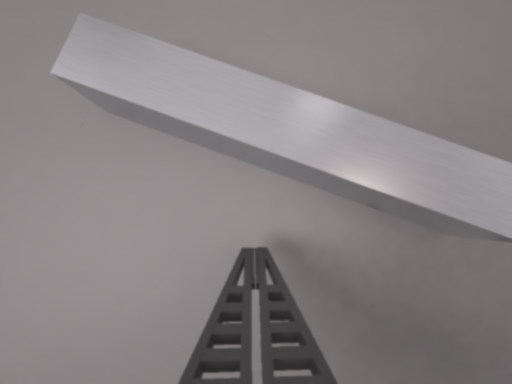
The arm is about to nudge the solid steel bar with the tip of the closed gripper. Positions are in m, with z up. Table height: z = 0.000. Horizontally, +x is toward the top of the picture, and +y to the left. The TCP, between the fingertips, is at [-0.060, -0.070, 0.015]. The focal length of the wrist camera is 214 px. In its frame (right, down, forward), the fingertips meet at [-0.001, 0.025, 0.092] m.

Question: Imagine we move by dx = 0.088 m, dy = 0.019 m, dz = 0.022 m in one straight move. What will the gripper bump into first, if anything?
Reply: The solid steel bar

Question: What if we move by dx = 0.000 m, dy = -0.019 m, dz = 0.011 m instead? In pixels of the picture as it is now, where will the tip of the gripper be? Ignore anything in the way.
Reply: [304, 255]

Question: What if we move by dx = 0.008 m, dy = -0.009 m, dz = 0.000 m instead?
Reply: [275, 233]
